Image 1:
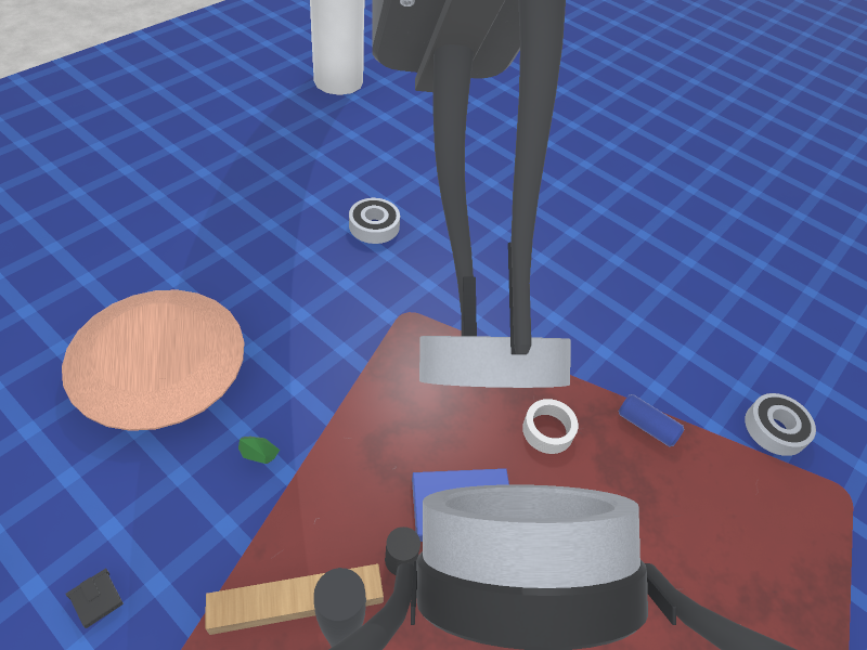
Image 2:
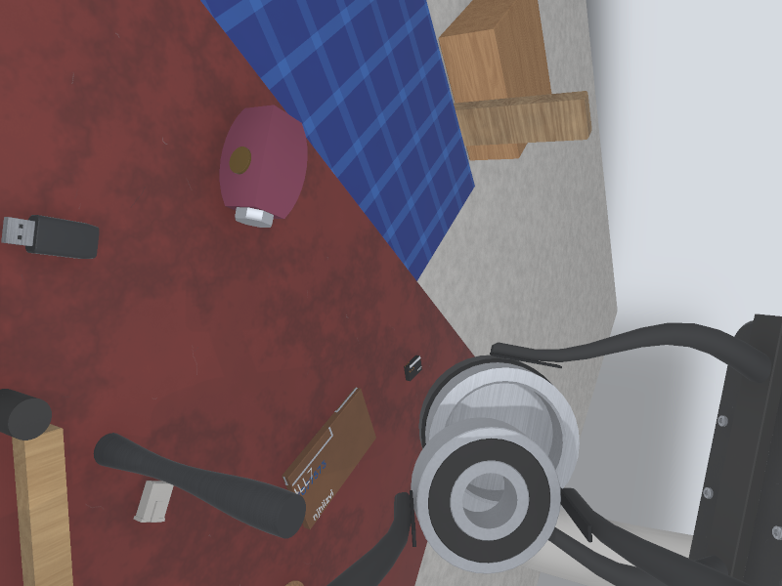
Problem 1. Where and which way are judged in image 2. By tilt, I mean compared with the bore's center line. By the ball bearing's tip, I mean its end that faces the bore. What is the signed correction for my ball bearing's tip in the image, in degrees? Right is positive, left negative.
4°

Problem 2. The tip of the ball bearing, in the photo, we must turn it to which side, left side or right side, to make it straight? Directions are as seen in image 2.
right

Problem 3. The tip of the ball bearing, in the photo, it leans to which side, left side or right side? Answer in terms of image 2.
left

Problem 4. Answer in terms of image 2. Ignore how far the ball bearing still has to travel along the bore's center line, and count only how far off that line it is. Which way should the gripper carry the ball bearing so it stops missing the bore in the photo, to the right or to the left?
It should carry it to the right.

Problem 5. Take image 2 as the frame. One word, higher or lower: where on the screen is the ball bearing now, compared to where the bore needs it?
lower
